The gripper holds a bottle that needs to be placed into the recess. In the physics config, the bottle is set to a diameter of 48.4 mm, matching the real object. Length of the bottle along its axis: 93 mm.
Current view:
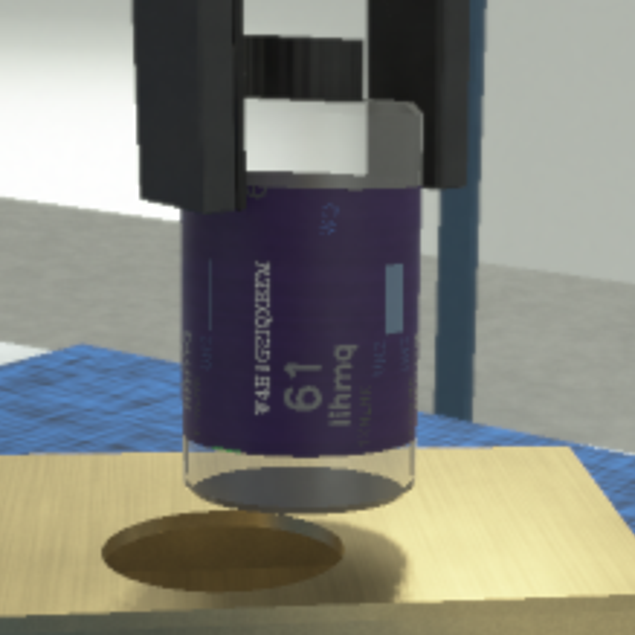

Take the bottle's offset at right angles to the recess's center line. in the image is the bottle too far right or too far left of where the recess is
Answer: too far right

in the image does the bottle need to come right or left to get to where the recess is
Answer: left

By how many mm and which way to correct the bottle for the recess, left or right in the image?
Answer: 16 mm left

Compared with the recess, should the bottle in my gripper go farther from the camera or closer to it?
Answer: It should go closer to the camera.

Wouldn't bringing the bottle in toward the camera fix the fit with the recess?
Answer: Yes

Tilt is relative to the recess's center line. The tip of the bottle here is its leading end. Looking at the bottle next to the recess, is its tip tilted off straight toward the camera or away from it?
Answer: Its tip is tilted off toward the camera.
